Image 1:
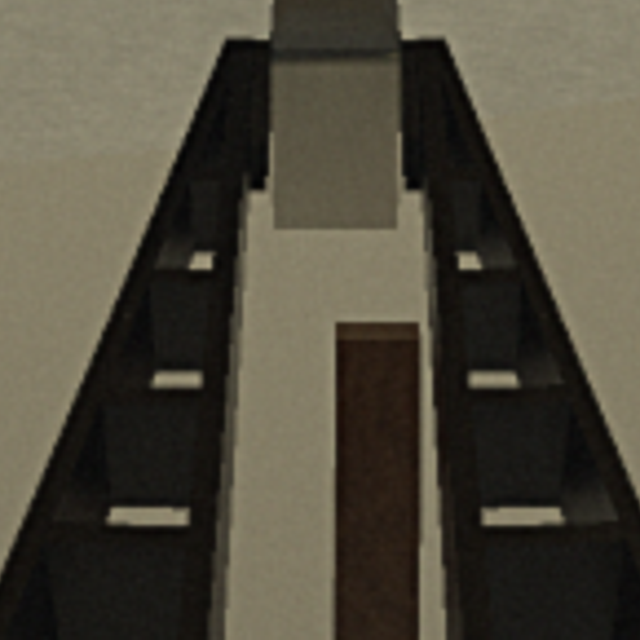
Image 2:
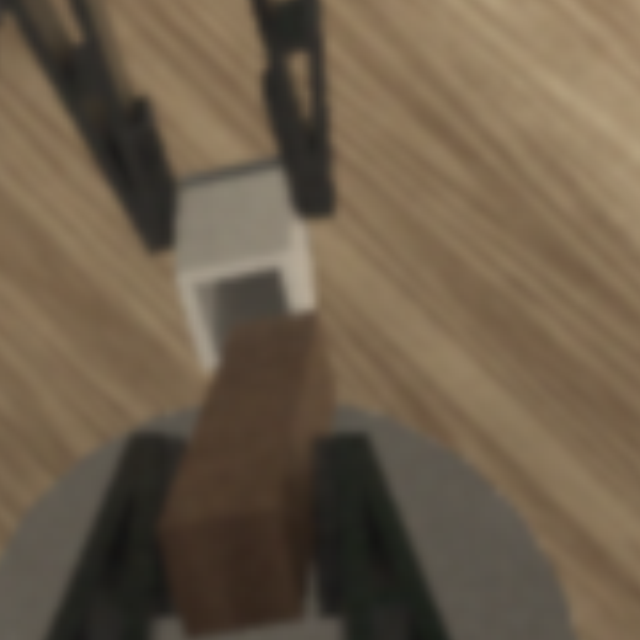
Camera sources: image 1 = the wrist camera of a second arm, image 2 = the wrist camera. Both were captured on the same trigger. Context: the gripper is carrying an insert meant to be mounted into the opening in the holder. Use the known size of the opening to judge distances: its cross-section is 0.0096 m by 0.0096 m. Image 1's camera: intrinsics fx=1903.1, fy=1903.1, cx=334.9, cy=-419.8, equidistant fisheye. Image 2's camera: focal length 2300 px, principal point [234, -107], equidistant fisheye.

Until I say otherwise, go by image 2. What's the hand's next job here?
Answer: Swing the insert's rear end 4° right and 19° away from the camera, pivoting on its tip. Move the insert 3.8 mm left and 3.5 mm away from the camera. Then push it straight in.
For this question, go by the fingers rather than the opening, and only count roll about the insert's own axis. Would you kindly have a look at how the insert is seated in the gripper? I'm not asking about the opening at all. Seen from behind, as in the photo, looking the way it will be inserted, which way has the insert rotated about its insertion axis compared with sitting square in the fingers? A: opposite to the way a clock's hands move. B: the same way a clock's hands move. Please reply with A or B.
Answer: A
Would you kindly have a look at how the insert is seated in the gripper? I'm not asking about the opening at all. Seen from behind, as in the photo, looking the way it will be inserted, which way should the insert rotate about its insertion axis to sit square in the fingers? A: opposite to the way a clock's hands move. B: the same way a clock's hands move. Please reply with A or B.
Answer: B
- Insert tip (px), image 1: [377, 331]
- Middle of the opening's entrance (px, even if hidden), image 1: [335, 201]
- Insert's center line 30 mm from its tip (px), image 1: [376, 588]
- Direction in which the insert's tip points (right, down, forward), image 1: [0.00, -0.99, 0.17]
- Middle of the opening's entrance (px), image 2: [246, 311]
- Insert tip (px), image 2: [284, 358]
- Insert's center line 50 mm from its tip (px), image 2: [248, 506]
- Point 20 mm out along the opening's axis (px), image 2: [247, 415]
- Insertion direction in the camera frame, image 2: [0.00, -0.37, 0.93]
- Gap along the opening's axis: 14.8 mm
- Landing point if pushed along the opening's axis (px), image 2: [281, 283]
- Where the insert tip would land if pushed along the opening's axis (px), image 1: [378, 212]
